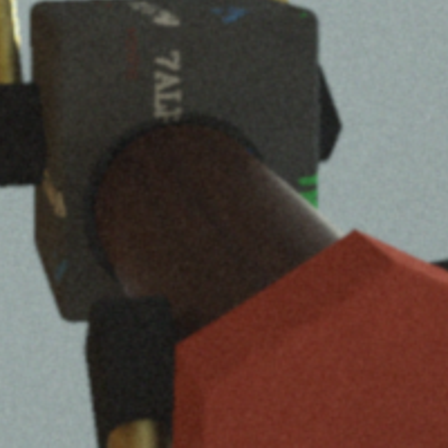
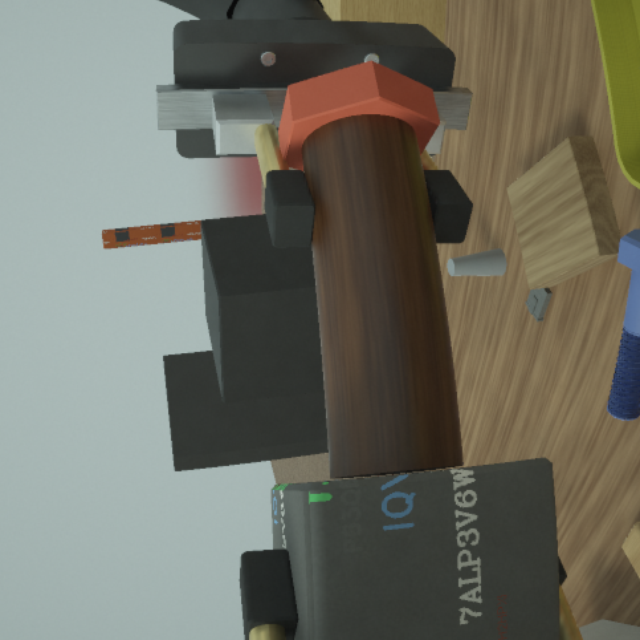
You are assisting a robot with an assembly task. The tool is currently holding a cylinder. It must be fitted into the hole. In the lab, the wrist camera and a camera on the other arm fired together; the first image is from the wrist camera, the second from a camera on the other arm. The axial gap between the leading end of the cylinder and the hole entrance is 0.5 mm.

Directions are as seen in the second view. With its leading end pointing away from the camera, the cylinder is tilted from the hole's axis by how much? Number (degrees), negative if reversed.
-1
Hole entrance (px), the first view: (178, 206)
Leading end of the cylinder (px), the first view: (179, 207)
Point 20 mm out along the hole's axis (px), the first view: (207, 239)
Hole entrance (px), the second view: (397, 474)
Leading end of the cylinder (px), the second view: (396, 472)
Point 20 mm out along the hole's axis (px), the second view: (390, 385)
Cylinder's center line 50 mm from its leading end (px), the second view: (375, 258)
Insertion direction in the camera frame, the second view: [0.03, 0.95, -0.30]
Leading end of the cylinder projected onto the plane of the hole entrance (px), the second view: (397, 474)
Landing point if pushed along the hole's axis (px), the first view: (179, 206)
